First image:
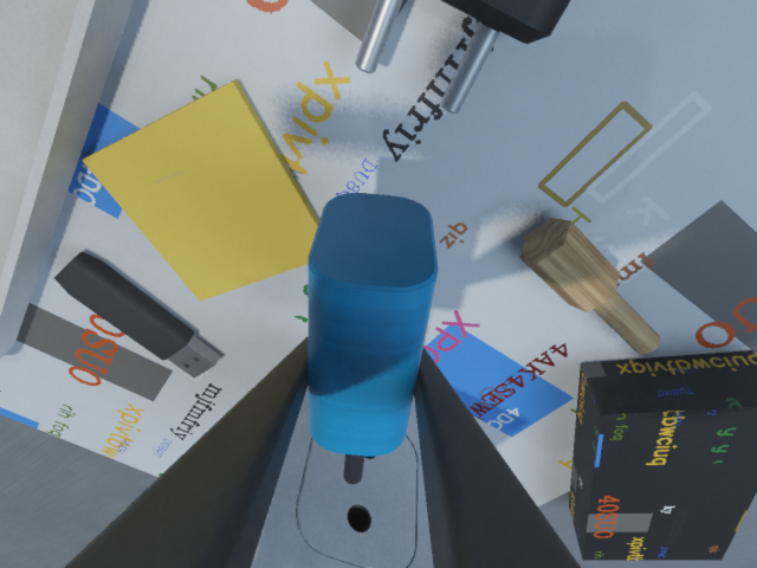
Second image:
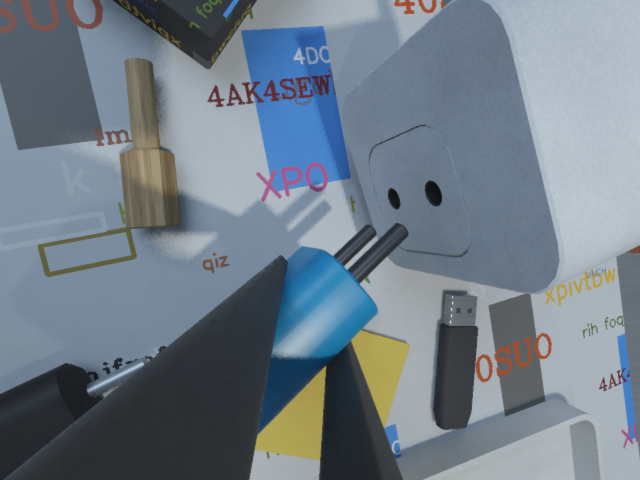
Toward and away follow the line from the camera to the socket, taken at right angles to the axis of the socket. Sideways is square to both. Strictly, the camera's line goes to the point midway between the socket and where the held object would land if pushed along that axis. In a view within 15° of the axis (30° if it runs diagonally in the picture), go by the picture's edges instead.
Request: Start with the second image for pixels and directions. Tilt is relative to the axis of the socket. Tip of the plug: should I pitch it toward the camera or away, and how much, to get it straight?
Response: Away, 5°
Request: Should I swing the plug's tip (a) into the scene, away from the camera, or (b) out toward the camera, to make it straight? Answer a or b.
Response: a
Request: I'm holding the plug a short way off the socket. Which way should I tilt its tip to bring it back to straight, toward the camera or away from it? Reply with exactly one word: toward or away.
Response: away
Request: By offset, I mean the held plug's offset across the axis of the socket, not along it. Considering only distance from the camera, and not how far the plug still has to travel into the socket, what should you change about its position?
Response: Move it closer to the camera
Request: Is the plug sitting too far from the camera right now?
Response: Yes
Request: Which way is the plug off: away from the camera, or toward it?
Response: away
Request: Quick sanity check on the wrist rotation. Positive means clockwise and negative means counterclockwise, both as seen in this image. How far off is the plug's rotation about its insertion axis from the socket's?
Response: -2°
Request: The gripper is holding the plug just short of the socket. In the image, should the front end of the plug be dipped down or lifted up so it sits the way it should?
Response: down
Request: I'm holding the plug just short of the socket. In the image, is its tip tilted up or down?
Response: Up
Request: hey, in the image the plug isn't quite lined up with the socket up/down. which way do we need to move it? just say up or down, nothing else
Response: up
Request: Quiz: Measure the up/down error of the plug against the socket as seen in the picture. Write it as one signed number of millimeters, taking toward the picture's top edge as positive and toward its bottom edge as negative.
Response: -6 mm
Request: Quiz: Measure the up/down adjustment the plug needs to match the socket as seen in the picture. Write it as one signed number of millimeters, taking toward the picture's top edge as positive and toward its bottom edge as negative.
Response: +6 mm
